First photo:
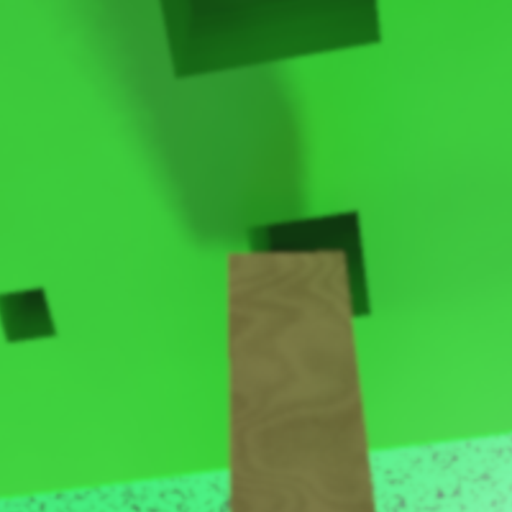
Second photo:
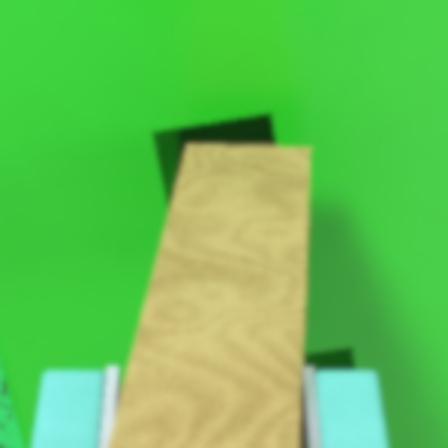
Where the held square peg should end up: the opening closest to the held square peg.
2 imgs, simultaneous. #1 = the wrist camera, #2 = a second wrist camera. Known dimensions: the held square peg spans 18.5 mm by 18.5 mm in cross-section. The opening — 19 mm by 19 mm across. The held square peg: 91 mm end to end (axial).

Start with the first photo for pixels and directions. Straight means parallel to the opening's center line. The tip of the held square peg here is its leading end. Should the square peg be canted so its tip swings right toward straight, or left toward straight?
Right
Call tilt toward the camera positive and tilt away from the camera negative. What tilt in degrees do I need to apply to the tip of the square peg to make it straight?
-5°
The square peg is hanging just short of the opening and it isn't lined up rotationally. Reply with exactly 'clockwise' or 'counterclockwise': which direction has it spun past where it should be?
clockwise
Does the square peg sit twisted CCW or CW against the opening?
It sits twisted 10° CW.
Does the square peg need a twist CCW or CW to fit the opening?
It needs a 10° twist CCW.
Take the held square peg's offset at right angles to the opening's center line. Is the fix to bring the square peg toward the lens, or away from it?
Toward the lens, 0.7 mm.
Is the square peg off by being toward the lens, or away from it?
Away from the lens, 0.7 mm.
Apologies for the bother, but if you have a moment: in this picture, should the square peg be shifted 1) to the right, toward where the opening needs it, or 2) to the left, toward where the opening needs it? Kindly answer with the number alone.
1
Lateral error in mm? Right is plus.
-4.1 mm
